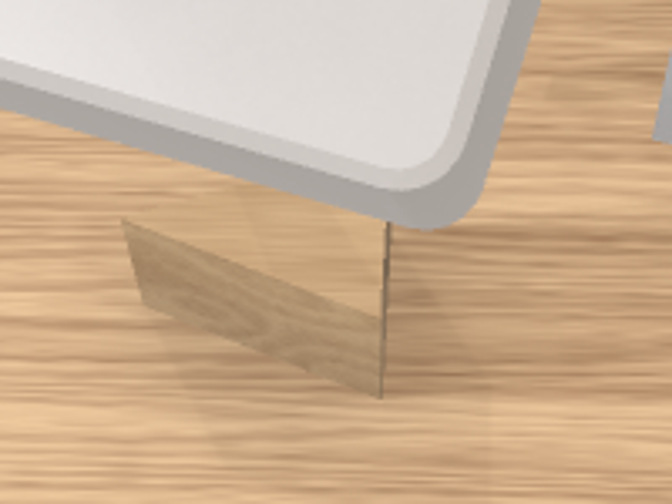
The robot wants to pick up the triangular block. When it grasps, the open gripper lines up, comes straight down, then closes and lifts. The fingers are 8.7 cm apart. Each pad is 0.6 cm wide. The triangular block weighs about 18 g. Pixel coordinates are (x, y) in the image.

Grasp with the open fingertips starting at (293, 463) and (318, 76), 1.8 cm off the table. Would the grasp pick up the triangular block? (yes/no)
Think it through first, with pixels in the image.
Way in: clear.
The fingers overlap it by 1.3 cm from their tips.
Width at the pads: 2.8 cm
Once gripped, the pads press on it about 20° from head-on.
Weight: about 18 g
Center of mass: (301, 269), 0.1 cm horizontally from the middle of where it's gripped
The pads can hold that.
Answer: yes
